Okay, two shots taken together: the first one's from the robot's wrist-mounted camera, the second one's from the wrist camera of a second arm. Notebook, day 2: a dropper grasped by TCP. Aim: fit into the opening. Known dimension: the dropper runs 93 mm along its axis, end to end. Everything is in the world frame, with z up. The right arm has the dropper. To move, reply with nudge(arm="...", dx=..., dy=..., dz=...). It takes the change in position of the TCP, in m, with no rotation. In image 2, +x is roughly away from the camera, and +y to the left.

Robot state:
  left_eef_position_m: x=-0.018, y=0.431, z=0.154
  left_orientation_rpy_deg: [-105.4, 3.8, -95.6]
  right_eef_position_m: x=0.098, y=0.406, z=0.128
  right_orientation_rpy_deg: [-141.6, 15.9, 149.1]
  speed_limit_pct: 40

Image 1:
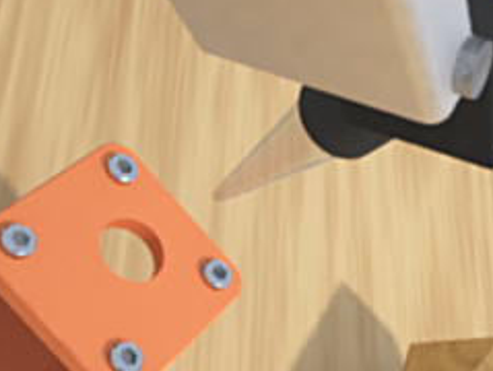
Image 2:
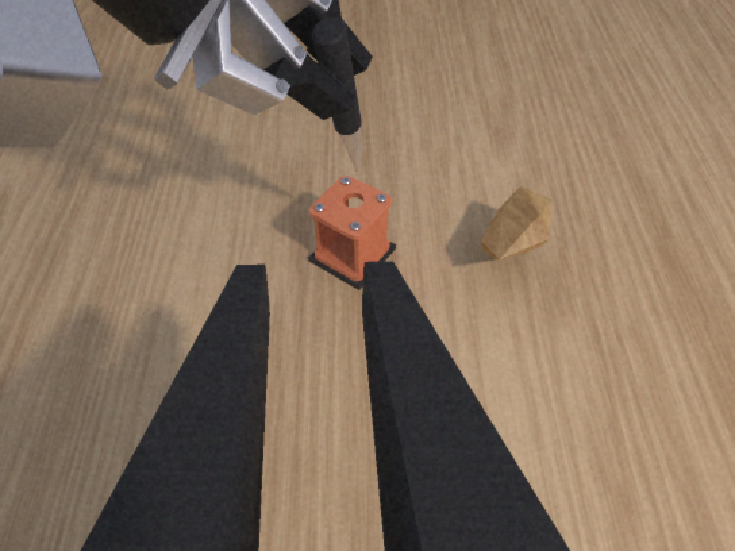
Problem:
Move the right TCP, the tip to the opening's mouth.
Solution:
nudge(arm="right", dx=0.001, dy=0.002, dz=-0.023)

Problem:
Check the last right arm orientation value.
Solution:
[-141.6, 15.9, 149.1]

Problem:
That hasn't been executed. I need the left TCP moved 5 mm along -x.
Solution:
nudge(arm="left", dx=-0.005, dy=0.000, dz=0.000)
